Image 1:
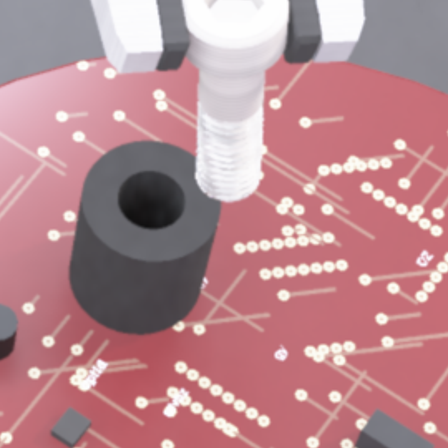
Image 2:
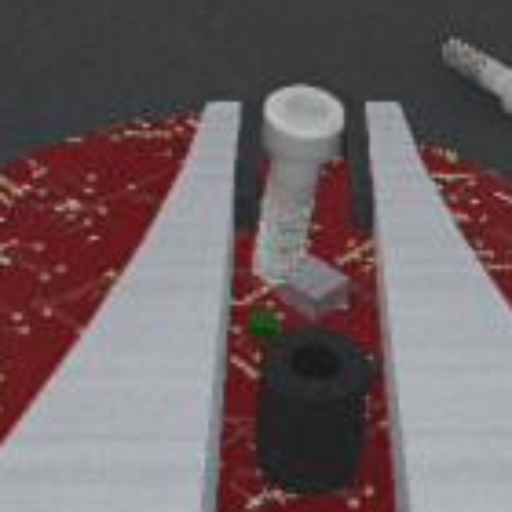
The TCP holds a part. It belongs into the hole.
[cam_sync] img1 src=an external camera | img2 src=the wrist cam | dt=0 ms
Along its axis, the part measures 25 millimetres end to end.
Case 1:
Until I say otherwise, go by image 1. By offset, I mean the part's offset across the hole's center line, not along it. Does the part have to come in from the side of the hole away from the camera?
No
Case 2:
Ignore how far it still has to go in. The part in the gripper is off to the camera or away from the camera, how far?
To the camera, 2.2 mm.
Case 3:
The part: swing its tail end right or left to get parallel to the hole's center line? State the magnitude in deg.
right, 7°
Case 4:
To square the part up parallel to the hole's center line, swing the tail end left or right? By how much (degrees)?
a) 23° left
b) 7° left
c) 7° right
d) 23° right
c
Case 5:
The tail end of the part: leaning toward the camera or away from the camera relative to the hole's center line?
away
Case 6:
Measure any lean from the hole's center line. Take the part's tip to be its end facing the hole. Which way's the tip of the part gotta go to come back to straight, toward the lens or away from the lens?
Away
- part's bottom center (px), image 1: (228, 177)
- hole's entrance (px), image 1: (151, 200)
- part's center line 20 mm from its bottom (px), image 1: (232, 38)
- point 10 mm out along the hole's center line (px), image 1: (163, 145)
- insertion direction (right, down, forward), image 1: [-0.05, 0.46, 0.89]
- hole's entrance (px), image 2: (314, 361)
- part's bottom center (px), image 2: (275, 267)
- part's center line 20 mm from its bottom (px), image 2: (300, 140)
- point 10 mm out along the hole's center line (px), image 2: (320, 295)
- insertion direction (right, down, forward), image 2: [-0.06, 0.91, 0.41]
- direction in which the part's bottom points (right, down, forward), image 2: [-0.15, 0.84, 0.52]
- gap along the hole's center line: 10.5 mm
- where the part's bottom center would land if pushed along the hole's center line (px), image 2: (271, 336)
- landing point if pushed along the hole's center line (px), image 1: (213, 234)
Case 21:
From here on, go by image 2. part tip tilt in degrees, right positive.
-5
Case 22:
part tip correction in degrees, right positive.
5
